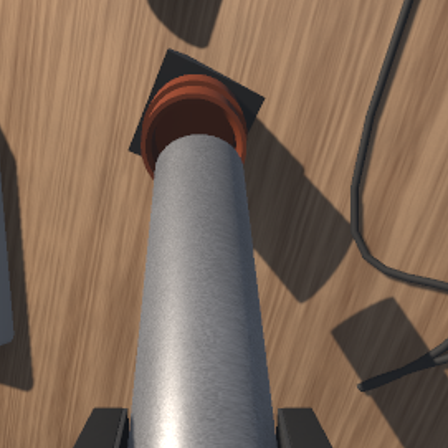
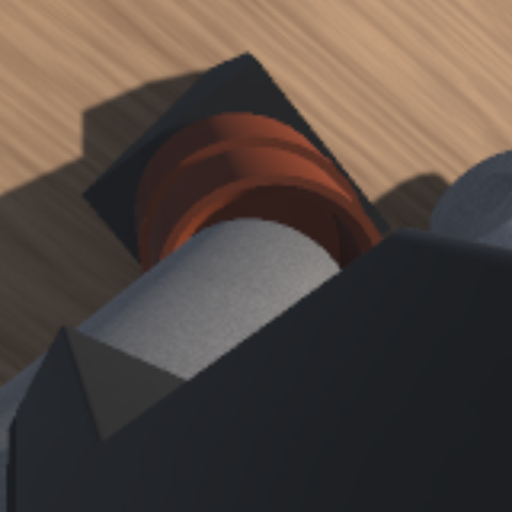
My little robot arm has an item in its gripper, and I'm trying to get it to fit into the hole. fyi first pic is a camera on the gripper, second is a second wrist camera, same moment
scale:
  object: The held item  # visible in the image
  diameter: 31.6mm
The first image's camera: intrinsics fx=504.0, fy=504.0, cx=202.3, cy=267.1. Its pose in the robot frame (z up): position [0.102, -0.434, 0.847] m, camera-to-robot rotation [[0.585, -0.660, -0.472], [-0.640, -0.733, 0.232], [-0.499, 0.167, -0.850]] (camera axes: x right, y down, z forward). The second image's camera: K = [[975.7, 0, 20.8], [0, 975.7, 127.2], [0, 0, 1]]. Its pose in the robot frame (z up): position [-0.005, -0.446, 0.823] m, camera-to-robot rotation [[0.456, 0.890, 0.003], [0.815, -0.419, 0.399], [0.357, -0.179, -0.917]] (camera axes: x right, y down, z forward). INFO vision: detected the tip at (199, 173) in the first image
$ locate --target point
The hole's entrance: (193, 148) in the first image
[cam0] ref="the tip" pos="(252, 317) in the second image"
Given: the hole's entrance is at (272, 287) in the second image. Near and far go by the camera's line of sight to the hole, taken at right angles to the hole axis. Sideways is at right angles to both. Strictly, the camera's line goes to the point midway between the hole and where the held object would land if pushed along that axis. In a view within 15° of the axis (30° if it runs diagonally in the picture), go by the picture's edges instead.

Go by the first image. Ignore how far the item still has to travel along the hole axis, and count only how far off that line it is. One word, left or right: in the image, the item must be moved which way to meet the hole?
left

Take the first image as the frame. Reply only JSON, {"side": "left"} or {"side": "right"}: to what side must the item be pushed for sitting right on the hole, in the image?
{"side": "left"}

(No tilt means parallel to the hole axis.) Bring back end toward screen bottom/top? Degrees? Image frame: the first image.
Toward screen top, 18°

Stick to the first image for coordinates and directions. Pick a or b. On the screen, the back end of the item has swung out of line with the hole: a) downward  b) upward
a

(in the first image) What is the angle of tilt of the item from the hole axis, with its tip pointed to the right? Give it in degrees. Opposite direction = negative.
-1

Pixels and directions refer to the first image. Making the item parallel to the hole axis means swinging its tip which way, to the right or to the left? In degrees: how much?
1° right

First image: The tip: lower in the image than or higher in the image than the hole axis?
Lower

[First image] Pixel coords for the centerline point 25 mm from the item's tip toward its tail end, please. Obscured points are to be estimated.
(199, 218)

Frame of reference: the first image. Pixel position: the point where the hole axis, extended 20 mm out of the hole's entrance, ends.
(192, 162)

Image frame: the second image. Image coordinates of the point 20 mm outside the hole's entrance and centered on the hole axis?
(295, 332)

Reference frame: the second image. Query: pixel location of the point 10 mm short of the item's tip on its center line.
(243, 333)

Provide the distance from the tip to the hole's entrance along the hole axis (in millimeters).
15

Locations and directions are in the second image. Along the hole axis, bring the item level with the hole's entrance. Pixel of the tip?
(238, 283)

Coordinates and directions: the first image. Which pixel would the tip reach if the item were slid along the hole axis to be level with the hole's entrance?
(199, 162)
